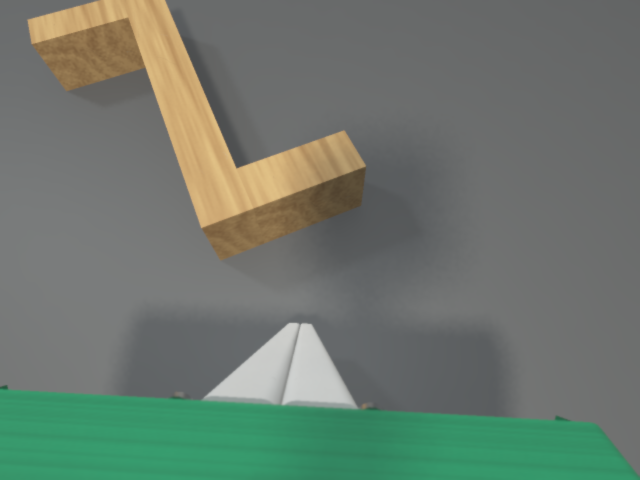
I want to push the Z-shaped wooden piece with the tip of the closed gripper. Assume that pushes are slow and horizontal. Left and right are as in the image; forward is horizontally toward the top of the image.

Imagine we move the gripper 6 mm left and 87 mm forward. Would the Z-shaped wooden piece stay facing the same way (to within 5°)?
No
